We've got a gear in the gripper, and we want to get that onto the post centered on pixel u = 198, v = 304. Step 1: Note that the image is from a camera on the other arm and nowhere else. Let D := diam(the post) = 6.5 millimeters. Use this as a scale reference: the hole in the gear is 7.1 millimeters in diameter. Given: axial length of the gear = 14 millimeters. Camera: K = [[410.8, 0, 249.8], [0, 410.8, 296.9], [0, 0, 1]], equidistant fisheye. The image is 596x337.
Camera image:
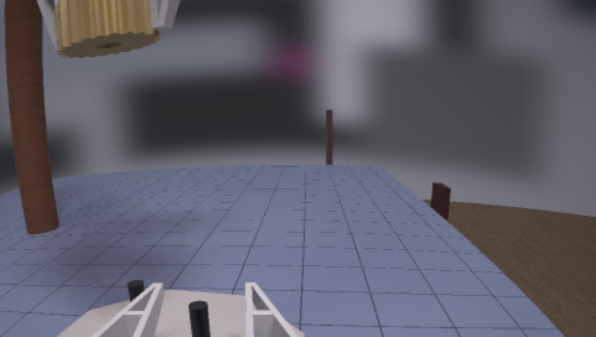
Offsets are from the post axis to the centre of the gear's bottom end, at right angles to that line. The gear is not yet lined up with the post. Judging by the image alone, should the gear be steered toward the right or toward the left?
Toward the right
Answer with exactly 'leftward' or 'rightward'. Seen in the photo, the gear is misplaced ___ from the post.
leftward
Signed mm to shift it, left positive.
-20 mm
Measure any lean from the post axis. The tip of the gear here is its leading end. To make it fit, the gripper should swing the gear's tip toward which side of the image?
Left
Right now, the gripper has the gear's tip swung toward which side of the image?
Right
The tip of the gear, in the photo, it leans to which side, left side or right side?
right
